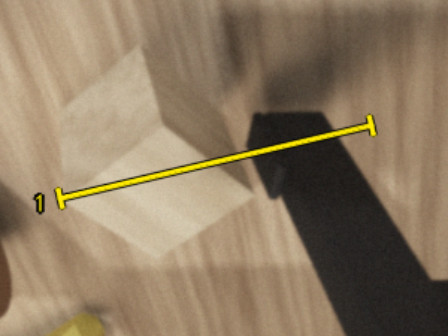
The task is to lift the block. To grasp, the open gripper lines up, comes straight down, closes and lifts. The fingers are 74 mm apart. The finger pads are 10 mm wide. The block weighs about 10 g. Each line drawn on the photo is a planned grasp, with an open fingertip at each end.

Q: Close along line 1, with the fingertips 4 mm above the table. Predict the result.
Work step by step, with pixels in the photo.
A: Open fingertips: (60, 198) and (371, 125)
Way in: clear.
The fingers overlap it by 22 mm from their tips.
They meet a corner or a slope.
That's too steep for friction to hold.
Answer: It slips out as the fingers close.
